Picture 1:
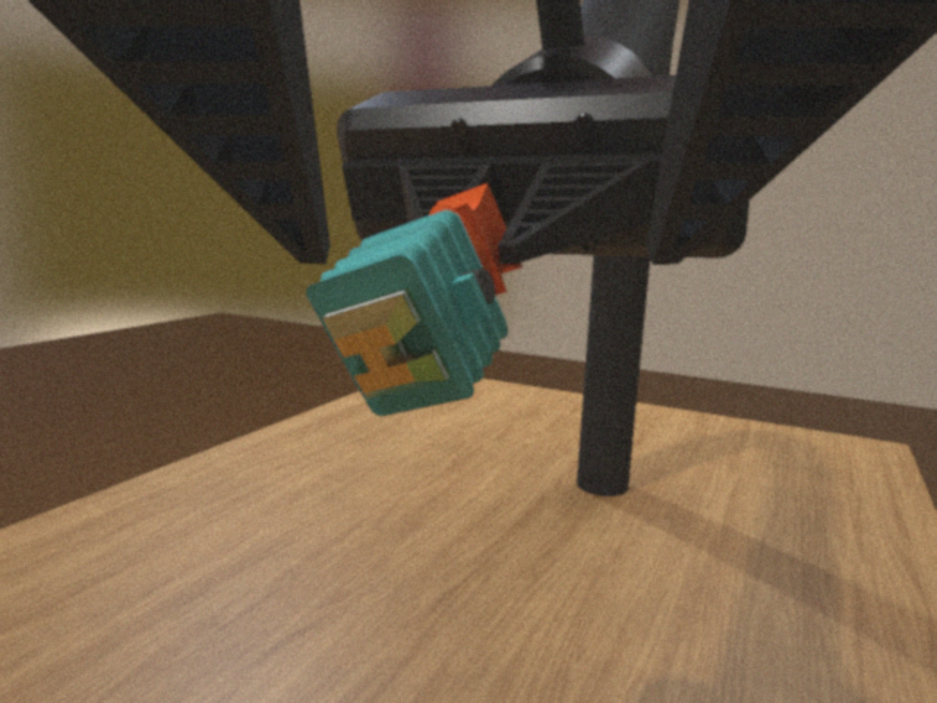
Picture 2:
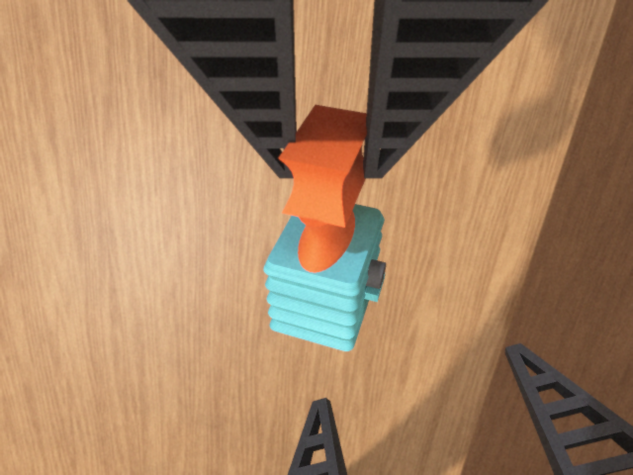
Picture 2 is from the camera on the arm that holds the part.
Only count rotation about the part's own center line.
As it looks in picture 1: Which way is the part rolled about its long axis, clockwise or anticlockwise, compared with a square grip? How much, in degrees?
19° anticlockwise
